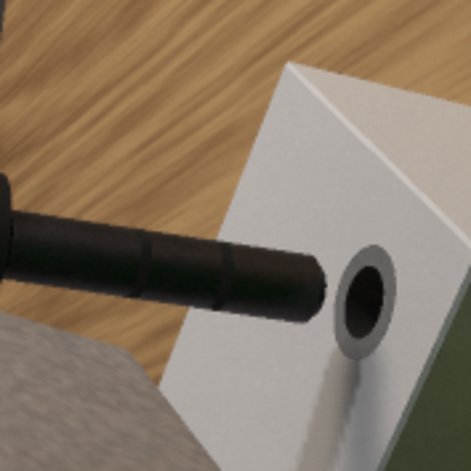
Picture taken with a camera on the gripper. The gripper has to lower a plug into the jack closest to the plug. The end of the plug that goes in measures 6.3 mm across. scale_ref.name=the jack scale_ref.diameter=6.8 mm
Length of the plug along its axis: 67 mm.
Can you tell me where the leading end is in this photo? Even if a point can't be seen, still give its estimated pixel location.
(315, 290)

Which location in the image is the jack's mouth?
(364, 302)

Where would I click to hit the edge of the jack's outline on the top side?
(371, 266)

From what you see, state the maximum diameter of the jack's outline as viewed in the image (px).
74

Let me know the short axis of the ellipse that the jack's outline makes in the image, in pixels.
38

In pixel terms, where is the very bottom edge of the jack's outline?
(356, 338)

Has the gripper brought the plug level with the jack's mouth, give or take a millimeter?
No

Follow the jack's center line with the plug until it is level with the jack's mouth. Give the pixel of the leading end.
(363, 301)

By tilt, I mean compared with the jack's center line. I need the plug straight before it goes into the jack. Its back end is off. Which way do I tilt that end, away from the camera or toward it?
Toward the camera.

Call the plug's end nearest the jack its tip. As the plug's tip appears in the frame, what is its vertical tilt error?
Tip tilted up

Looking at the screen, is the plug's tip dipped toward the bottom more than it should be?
No

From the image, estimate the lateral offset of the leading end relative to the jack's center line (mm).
0.1
